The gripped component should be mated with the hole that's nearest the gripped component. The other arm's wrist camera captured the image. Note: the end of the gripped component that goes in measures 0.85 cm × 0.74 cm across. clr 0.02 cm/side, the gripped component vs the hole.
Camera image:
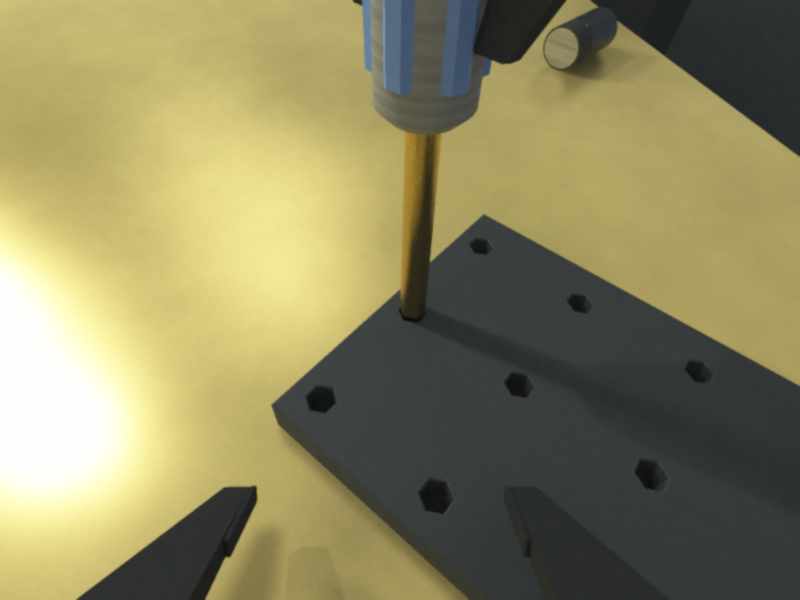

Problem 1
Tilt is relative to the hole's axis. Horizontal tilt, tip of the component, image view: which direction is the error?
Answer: Right
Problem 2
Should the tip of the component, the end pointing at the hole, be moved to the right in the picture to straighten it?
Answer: No
